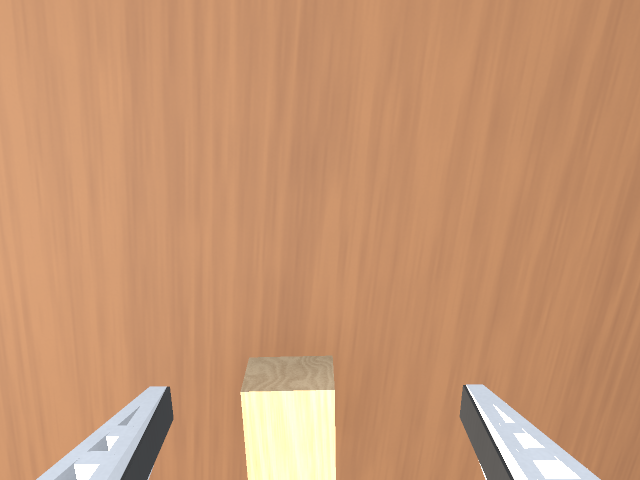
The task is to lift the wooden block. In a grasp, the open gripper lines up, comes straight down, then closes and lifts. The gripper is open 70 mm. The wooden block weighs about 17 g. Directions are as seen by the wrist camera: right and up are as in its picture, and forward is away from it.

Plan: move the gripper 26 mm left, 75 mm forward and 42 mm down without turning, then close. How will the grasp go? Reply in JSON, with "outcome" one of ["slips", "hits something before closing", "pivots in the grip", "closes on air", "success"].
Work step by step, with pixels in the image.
Open fingertips: (167, 442) and (341, 440)
Their height above the table: 6 mm
Way in: clear.
The fingers overlap it by 16 mm from their tips.
Width at the pads: 33 mm
Once gripped, the pads press on it about 5° from head-on.
Weight: about 17 g
Center of mass: (291, 417), 18 mm horizontally from the middle of where it's gripped
The pads can hold that.
Answer: {"outcome": "success"}
